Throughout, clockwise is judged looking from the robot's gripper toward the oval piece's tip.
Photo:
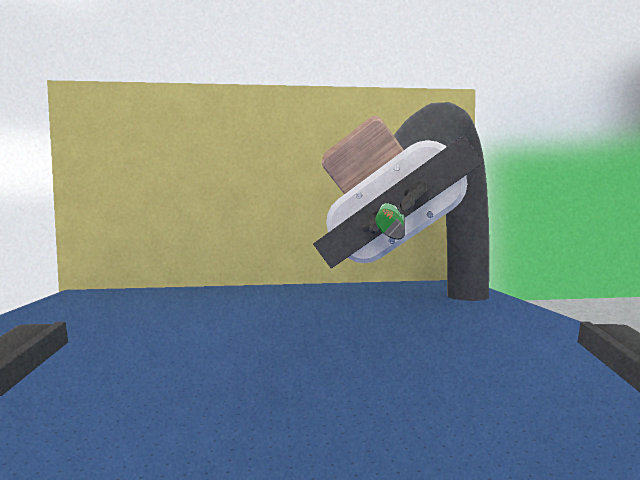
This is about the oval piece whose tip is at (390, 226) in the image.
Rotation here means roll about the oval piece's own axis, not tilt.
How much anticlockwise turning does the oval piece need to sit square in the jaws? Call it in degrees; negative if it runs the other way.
13.2
